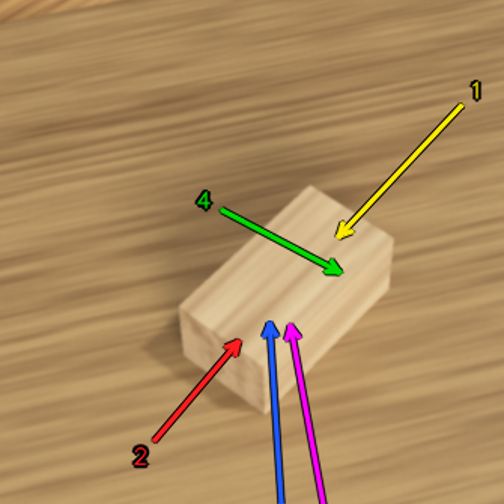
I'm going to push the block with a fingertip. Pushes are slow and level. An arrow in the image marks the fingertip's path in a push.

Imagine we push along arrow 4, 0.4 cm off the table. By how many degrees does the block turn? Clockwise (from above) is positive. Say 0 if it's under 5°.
45
